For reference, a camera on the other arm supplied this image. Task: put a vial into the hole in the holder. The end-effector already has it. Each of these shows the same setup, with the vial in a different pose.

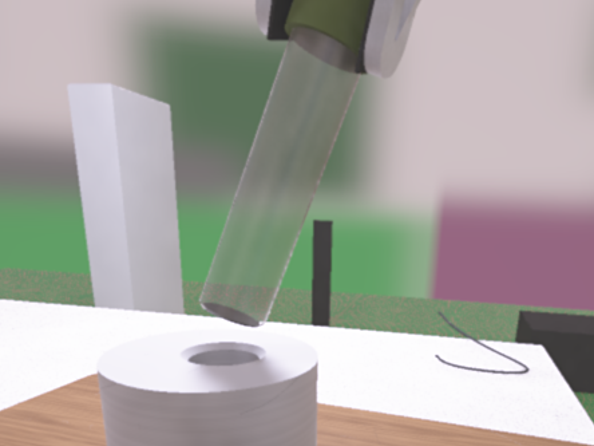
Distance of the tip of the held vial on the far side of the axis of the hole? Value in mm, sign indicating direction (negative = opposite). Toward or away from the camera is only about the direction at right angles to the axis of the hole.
1.7
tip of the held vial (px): x=231, y=315
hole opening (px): x=223, y=352
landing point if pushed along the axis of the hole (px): x=233, y=350

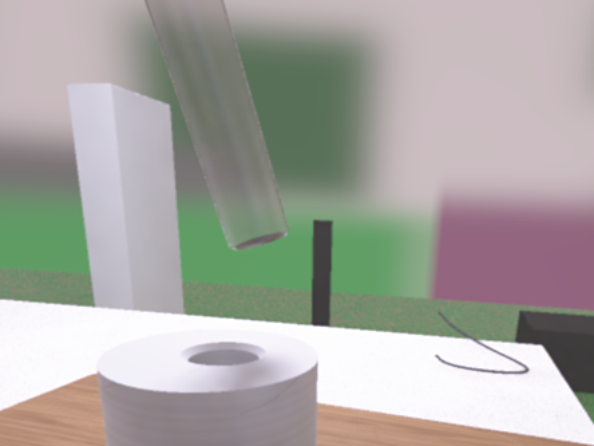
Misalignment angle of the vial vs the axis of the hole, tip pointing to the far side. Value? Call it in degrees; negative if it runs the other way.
4
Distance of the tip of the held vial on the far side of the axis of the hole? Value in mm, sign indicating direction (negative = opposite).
20.1
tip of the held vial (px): x=260, y=240
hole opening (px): x=223, y=352
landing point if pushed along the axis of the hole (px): x=261, y=334

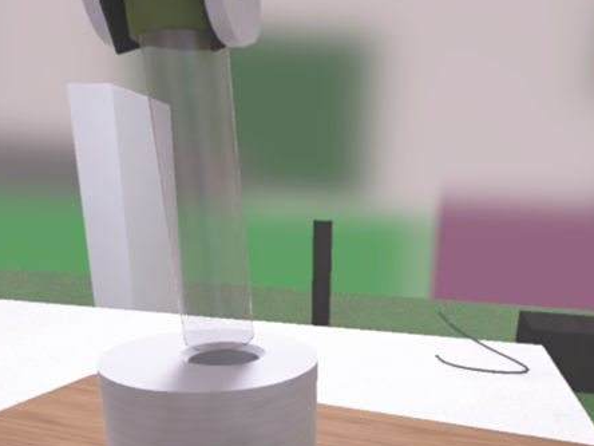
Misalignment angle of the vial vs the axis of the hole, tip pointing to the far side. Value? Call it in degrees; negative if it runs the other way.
2
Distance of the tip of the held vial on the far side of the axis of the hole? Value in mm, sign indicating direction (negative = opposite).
-1.6
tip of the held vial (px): x=219, y=341
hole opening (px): x=223, y=352
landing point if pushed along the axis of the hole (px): x=220, y=354

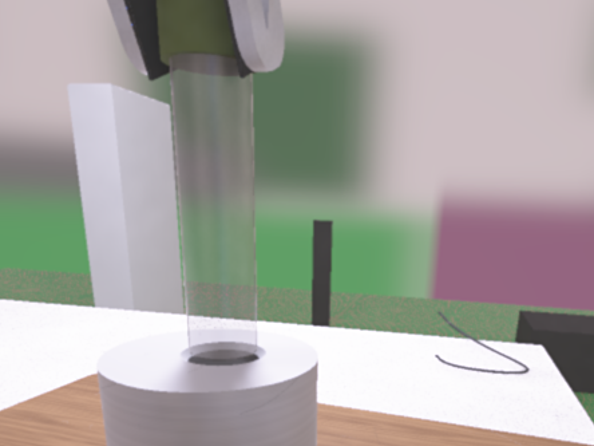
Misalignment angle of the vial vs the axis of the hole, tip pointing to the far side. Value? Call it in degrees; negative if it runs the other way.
0
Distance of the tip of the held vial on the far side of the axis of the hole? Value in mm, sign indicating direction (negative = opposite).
0.0
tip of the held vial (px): x=223, y=352
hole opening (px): x=223, y=352
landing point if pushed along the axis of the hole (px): x=223, y=352

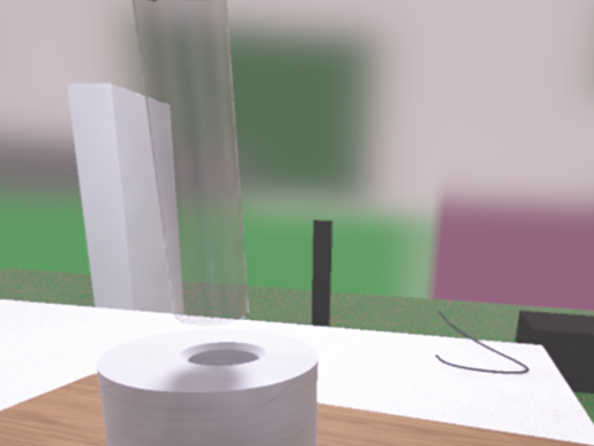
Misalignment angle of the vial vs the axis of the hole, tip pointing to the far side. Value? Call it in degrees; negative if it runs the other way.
4
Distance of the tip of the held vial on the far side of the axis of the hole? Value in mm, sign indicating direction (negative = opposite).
-6.7
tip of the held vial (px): x=212, y=316
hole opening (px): x=223, y=352
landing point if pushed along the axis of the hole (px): x=214, y=360

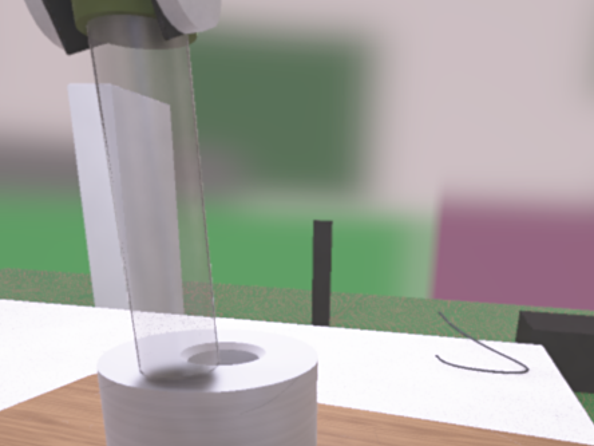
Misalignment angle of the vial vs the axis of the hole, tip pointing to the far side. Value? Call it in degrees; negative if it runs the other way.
-2
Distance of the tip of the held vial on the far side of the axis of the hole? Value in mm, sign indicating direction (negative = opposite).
-17.6
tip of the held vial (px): x=180, y=369
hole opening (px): x=223, y=352
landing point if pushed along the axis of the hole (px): x=181, y=374

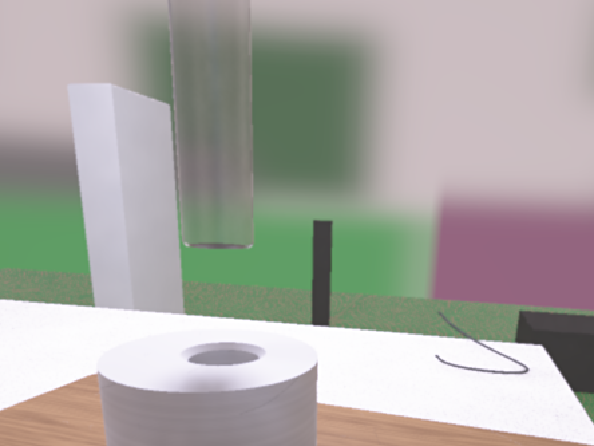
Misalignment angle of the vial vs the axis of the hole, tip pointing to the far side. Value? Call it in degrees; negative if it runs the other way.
0
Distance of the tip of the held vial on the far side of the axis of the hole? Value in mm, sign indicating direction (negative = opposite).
5.5
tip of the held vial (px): x=218, y=246
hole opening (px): x=223, y=352
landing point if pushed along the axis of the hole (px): x=222, y=347

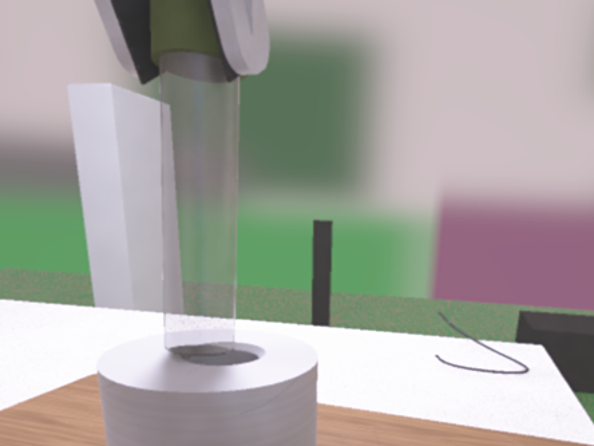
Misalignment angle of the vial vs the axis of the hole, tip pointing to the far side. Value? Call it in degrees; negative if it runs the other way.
-5
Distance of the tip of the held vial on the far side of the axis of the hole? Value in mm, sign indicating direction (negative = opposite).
-0.2
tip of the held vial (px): x=199, y=350
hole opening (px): x=223, y=352
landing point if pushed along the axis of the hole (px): x=200, y=353
